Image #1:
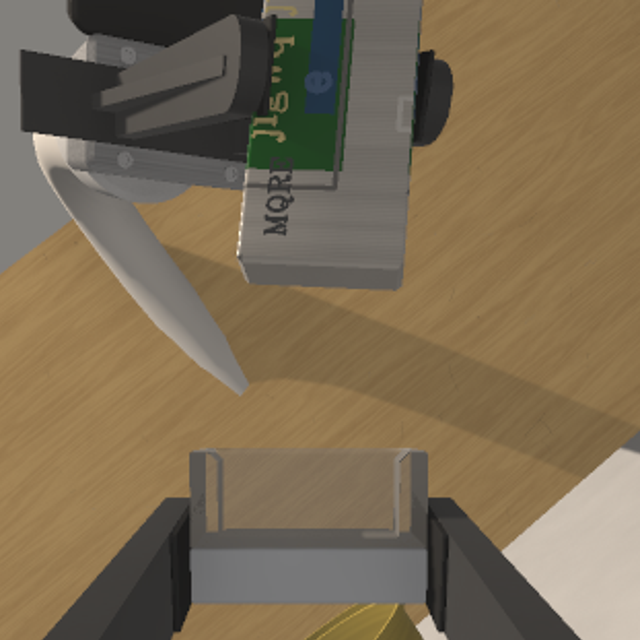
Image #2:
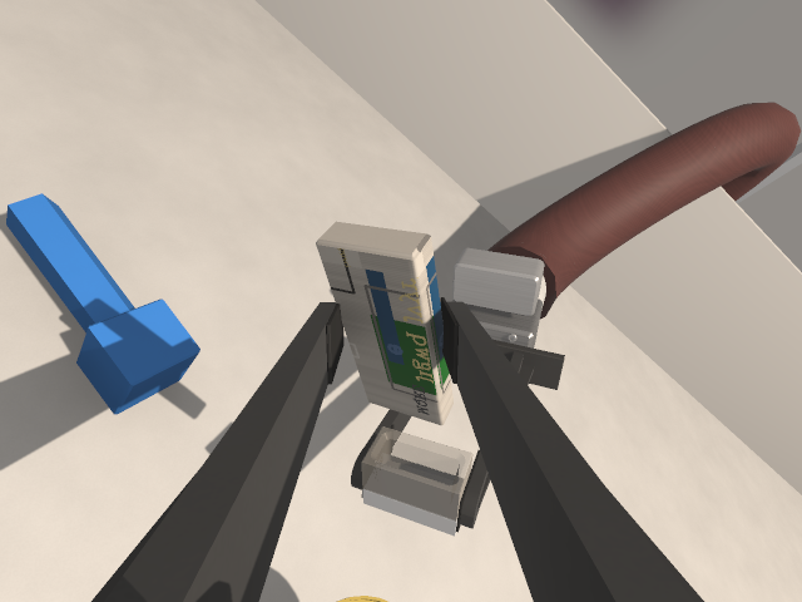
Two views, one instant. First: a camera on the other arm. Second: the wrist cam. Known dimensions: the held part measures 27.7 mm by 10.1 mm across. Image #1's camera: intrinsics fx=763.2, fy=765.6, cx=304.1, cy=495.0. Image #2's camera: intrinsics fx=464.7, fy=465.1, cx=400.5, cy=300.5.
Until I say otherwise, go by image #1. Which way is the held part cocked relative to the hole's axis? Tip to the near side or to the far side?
near side
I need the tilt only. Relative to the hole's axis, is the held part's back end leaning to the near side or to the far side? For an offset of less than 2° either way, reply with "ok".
far side
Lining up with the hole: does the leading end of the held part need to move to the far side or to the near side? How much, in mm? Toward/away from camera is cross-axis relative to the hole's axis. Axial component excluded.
4 mm to the near side
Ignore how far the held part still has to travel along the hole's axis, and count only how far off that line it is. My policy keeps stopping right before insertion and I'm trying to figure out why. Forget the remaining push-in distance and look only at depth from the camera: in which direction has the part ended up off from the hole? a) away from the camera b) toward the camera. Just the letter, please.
a
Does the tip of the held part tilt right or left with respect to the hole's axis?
left
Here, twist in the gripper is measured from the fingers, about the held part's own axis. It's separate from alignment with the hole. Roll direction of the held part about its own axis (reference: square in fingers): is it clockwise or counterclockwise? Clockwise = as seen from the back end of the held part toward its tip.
clockwise
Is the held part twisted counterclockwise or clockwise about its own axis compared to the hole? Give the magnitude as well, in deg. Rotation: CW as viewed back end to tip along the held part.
6° clockwise
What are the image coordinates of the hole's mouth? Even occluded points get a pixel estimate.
[308, 449]
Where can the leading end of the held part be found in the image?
[320, 277]
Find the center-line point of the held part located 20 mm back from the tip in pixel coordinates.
[330, 168]
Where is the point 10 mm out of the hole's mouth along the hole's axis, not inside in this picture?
[308, 388]
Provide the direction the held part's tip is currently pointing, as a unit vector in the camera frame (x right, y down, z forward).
[-0.09, 0.98, -0.15]
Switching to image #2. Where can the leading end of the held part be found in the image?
[410, 403]
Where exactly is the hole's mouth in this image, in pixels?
[417, 456]
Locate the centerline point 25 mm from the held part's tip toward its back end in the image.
[398, 352]
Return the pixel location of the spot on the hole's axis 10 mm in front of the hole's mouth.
[418, 437]
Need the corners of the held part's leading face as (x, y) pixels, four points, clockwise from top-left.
[382, 383], [451, 404], [441, 424], [371, 402]
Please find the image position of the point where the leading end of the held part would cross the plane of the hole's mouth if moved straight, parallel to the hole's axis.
[409, 463]
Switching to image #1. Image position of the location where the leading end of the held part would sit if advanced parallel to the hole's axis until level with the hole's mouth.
[320, 448]
